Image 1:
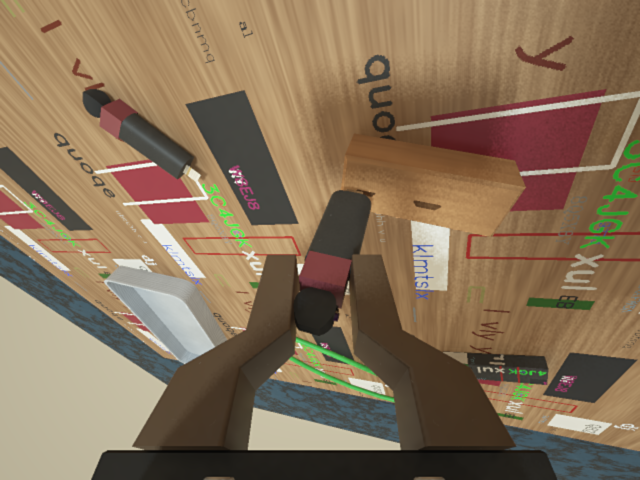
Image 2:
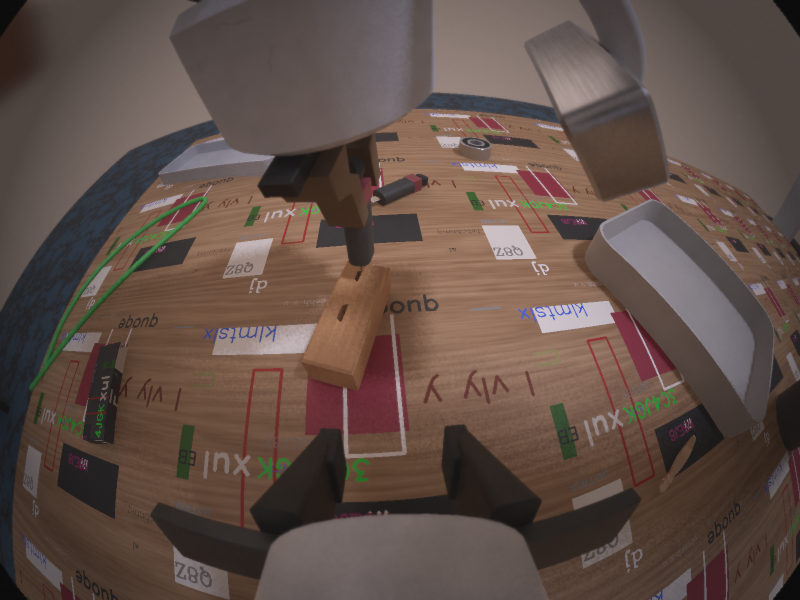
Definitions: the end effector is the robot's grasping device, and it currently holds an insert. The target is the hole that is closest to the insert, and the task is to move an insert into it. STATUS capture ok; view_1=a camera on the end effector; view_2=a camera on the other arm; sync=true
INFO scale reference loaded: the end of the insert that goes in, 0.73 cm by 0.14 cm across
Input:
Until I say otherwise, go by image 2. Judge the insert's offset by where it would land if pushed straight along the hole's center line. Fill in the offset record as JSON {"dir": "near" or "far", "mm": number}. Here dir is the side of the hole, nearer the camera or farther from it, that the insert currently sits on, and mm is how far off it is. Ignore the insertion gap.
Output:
{"dir": "far", "mm": 3.6}
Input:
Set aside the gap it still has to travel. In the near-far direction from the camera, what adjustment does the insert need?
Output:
Move it nearer the camera.
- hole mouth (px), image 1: [365, 193]
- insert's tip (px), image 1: [354, 191]
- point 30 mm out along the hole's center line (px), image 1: [352, 240]
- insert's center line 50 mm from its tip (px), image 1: [323, 284]
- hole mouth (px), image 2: [357, 275]
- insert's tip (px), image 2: [363, 267]
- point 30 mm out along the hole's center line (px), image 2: [352, 234]
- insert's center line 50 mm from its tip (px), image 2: [354, 190]
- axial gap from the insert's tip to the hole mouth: 2.6 mm
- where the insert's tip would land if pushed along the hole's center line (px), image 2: [363, 270]
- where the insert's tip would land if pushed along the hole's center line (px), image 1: [355, 188]
